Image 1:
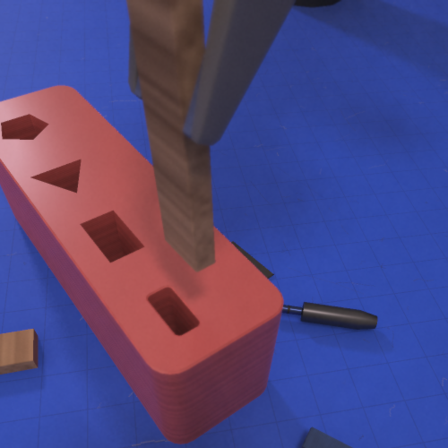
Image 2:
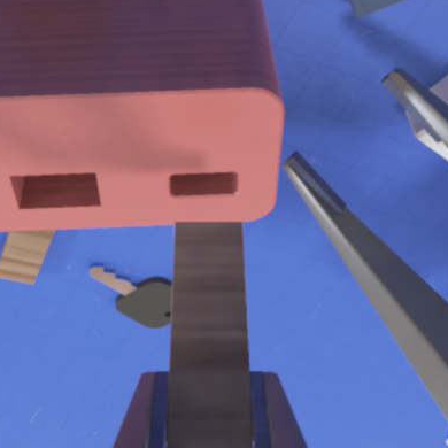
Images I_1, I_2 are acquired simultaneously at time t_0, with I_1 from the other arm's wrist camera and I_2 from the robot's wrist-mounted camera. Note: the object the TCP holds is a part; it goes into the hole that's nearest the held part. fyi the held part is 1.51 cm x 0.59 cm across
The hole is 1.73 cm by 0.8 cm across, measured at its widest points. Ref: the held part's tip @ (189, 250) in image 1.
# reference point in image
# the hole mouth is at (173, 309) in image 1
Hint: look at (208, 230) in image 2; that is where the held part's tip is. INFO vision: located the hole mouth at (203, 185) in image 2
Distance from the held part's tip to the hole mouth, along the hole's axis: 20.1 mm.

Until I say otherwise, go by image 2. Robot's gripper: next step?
Swing the part's tail end 3° to the right, pivoting on its tip. Shift the part 6.6 mm away from the viewer. Then slide it straight in.
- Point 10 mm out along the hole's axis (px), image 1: (170, 287)
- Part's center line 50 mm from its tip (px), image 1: (166, 32)
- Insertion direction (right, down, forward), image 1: [-0.04, 0.58, 0.81]
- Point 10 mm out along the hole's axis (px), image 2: (205, 215)
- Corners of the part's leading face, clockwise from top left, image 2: (174, 221), (242, 221), (242, 238), (175, 238)
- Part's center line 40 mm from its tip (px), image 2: (209, 398)
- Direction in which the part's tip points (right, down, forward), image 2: [0.01, -0.72, 0.69]
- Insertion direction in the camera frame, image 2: [-0.04, -0.71, 0.70]
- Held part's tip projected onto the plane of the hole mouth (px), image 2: (204, 166)
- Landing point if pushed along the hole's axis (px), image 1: (192, 299)
